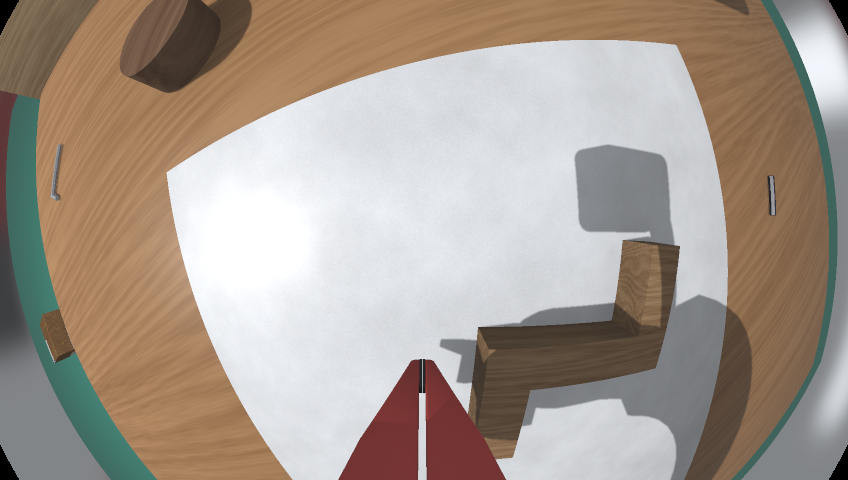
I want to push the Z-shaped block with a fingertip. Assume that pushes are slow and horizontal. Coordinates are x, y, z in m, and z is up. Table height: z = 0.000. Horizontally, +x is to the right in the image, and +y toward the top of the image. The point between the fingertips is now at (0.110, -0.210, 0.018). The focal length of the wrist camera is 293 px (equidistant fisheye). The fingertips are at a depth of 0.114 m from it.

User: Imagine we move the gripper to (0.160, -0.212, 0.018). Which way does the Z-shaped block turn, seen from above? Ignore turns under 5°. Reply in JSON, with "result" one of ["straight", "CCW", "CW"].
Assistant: {"result": "straight"}
